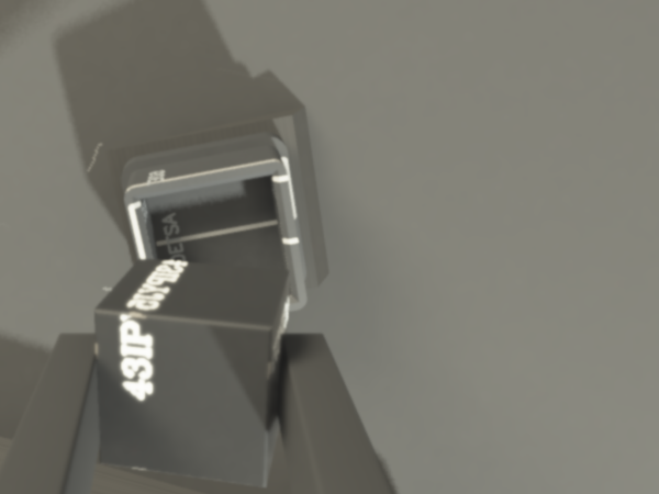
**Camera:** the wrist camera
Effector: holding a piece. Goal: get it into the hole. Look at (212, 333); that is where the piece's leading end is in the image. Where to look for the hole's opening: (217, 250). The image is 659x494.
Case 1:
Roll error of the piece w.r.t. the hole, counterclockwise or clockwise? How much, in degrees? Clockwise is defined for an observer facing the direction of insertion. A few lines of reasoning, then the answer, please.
Across its leading end, its midline runs from (143, 326) to (284, 340)
Matched to the hole, that would run from (145, 338) to (283, 327)
So it's rolled about 11° clockwise
Answer: clockwise, 11°
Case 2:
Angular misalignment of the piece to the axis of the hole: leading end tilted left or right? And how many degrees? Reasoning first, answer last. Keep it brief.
Leading end at (212, 333)
20 mm back along its center line: (189, 382)
If it were straight, that would be at (215, 388)
The difference has a component of 25.9 px left
At about 5.89 px/mm, that's 25.9 / 5.89 = 4.4 mm
Its back end leans asin(4.4 / 20) = 13° that way, so its leading end points right
Answer: right, 13°
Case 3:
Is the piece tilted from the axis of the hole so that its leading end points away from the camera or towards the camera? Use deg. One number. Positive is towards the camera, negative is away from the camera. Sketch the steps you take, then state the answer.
Leading end at (212, 333)
20 mm back along its center line: (189, 382)
If it were straight, that would be at (215, 388)
The difference has a component of 6.2 px towards the camera
At about 5.13 px/mm, that's 6.2 / 5.13 = 1.2 mm
Its back end leans asin(1.2 / 20) = 3° that way, so its leading end points away from the camera
Answer: -3
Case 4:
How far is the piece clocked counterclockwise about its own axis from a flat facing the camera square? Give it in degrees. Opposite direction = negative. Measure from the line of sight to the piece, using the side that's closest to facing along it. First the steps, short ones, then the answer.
Across its leading end, its midline runs from (143, 326) to (284, 340)
Square to the camera, that would run from (148, 301) to (277, 365)
So it's rolled about 22° counterclockwise
Answer: 22
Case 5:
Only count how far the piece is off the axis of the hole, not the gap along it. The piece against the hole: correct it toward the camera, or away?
toward the camera
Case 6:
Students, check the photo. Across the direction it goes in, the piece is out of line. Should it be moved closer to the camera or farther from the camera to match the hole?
Closer
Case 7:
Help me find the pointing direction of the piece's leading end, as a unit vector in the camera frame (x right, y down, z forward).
[0.23, -0.29, 0.93]
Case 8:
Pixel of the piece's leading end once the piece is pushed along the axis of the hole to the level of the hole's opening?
(209, 281)
